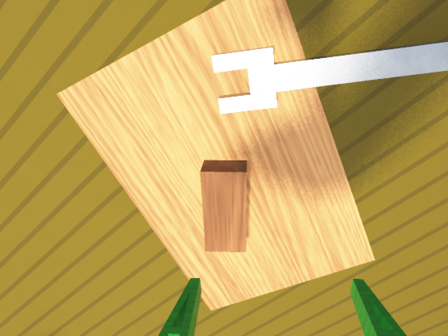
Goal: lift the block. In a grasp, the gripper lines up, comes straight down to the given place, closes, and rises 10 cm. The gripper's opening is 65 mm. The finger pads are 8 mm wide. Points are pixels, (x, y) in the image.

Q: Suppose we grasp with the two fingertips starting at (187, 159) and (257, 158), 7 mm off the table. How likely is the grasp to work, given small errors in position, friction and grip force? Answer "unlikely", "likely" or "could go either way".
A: could go either way
